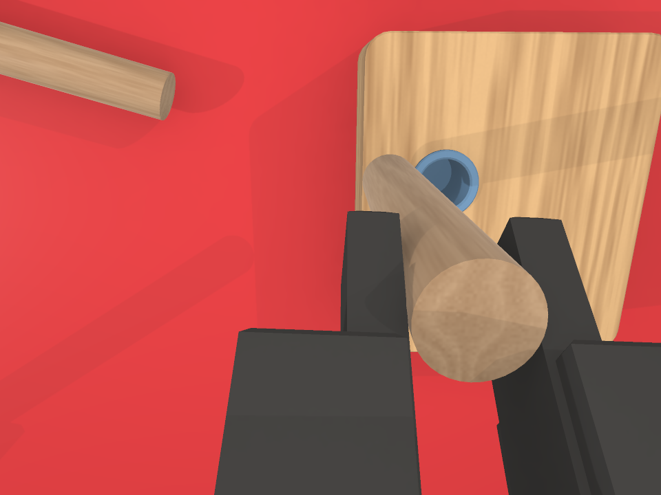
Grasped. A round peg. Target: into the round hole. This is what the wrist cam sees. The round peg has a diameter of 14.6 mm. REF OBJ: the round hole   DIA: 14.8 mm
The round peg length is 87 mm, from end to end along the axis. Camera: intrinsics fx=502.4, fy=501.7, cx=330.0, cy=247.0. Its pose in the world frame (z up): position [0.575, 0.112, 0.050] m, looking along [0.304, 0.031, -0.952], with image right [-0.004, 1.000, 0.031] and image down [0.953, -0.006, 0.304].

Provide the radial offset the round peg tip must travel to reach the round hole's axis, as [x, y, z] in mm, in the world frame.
[2.6, 17.4, 0.0]
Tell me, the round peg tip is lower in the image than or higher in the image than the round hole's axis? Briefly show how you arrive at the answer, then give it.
Tip at (389, 181), round hole at (445, 185)
Gap along the axis ≈ 7.9 mm
Pushed straight in, it lands at (385, 176)
Its miss has a component of 9.1 px up in the image
Scale that way ≈ 3.45 px/mm
Offset = 9.1 / 3.45 = 2.6 mm
Final answer: higher
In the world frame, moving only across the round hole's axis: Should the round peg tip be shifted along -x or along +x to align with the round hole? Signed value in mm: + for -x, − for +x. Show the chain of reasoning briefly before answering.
Move right ≈ 17.4 mm, along [0.00, 1.00, 0.00]
Move down in the image ≈ 2.6 mm, along [1.00, 0.00, 0.00]
x: 17.4 × 0.0 + 2.6 × 1.0 = 2.6 mm
Final answer: -2.6
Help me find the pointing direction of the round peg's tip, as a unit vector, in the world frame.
[0.00, 0.03, -1.00]
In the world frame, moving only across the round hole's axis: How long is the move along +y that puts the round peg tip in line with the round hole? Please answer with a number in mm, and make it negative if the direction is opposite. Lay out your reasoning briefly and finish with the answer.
Move right ≈ 17.4 mm, along [0.00, 1.00, 0.00]
Move down in the image ≈ 2.6 mm, along [1.00, 0.00, 0.00]
y: 17.4 × 1.0 + 2.6 × 0.0 = 17.4 mm
Final answer: 17.4
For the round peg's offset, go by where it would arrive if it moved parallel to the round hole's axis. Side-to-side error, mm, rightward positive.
-17.4 mm
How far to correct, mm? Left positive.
-17.4 mm
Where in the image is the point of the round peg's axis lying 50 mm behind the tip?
(420, 230)
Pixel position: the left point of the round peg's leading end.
(362, 181)
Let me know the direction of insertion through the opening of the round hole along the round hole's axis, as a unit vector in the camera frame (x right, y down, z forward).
[-0.03, -0.30, 0.95]
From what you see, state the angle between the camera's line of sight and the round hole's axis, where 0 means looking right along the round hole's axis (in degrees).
18°
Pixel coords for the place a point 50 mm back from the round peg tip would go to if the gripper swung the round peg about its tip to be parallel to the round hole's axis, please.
(429, 231)
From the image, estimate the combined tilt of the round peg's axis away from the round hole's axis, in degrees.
2°
